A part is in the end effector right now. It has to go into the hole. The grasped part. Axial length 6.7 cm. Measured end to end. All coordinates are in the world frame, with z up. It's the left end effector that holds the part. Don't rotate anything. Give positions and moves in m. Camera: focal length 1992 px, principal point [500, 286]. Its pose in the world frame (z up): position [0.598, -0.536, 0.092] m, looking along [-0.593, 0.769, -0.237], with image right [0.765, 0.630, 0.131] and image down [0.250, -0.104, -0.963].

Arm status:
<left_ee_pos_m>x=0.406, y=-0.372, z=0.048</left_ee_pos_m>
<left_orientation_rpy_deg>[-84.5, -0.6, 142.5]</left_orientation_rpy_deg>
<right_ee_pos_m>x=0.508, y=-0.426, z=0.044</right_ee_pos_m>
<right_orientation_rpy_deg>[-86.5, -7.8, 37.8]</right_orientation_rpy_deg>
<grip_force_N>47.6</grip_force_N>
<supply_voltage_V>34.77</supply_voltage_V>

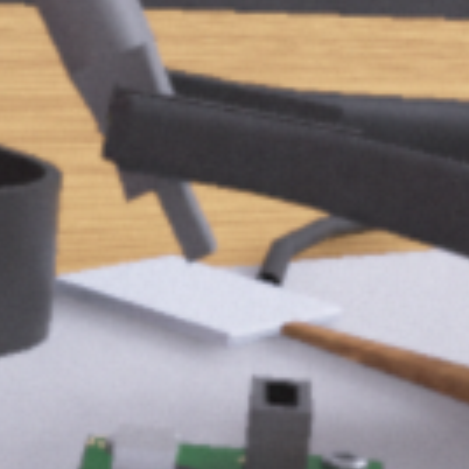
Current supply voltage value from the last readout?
34.77 V
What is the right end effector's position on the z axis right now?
0.044
